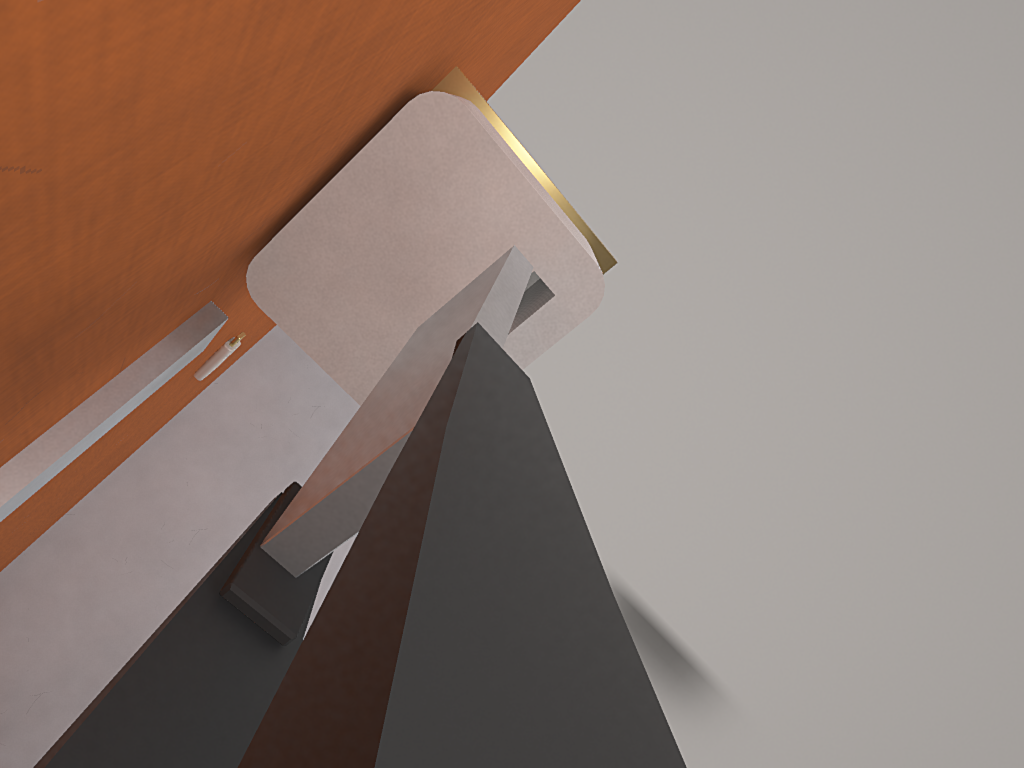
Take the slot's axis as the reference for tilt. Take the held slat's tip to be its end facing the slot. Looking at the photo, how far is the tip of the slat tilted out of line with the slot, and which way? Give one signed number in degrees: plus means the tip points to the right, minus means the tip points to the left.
5°
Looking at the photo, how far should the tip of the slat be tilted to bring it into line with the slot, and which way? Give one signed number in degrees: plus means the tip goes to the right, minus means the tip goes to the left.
-5°
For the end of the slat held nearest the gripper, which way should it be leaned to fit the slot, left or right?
right
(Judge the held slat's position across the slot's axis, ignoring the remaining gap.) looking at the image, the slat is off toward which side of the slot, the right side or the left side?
the left side
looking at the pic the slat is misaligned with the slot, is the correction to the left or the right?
to the right
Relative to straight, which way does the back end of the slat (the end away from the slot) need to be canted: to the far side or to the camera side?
Camera side
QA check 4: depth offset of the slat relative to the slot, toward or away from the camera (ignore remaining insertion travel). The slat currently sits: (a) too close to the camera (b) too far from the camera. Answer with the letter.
a
